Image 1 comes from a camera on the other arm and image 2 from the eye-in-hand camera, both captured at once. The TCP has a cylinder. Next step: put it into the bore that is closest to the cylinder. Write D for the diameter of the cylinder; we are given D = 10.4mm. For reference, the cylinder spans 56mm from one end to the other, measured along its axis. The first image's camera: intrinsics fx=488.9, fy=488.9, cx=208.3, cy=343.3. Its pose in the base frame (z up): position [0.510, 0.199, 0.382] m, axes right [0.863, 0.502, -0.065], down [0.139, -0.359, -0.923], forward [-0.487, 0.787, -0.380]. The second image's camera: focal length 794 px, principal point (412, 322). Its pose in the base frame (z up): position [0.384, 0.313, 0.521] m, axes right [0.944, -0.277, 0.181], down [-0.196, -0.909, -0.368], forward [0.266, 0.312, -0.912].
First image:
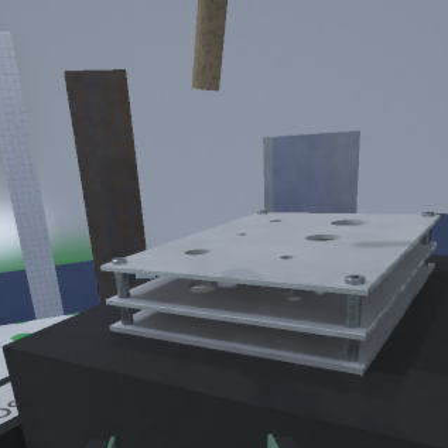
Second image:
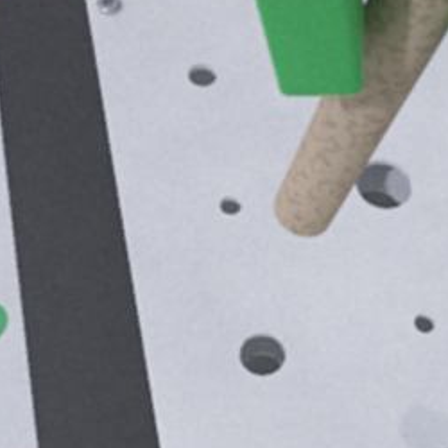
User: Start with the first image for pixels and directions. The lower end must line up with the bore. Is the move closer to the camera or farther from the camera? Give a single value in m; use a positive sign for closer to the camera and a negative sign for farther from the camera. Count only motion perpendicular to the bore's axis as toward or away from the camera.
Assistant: -0.001
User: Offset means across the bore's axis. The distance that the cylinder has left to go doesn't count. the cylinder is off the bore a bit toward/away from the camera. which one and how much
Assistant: toward, 1 mm
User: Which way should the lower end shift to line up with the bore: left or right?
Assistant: Left
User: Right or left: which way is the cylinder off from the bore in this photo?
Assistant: It's off to the right.
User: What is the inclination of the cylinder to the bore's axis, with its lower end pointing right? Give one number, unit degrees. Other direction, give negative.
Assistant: -9.1
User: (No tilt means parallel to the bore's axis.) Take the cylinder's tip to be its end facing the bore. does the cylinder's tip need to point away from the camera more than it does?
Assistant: no
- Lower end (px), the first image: (205, 89)
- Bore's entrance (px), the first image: (197, 252)
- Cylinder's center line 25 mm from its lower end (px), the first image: (212, 9)
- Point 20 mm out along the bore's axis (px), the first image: (193, 203)
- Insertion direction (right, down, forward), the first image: [0.07, 0.92, 0.38]
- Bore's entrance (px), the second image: (262, 353)
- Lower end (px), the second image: (303, 210)
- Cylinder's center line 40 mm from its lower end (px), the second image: (384, 58)
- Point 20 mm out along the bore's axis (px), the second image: (263, 323)
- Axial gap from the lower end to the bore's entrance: 0.061 m
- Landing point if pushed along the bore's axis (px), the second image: (289, 336)
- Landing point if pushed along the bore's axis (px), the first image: (215, 251)
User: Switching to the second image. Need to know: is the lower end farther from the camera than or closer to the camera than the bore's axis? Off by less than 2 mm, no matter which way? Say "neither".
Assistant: Farther
